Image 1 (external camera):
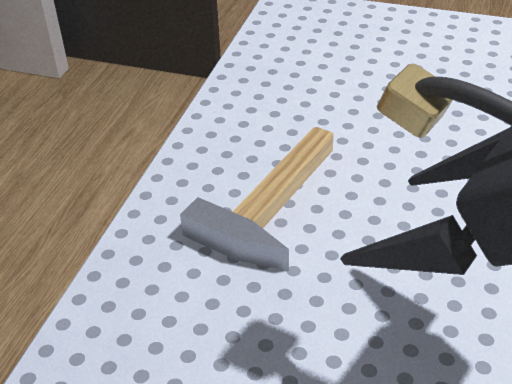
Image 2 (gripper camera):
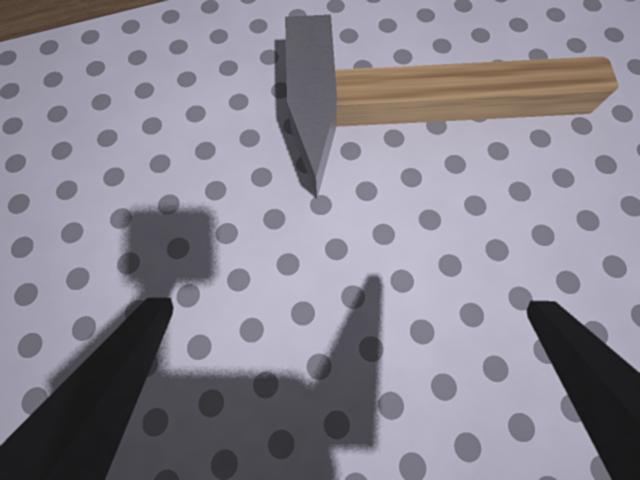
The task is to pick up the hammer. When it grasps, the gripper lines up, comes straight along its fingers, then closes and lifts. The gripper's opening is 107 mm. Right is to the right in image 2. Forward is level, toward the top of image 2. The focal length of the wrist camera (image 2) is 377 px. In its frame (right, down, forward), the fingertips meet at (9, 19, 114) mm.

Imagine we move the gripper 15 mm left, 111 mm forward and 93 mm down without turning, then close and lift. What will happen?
It swings in the fingers, since they grip too far from its center of mass.

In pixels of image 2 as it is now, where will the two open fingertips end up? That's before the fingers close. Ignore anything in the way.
(228, 147) and (398, 147)
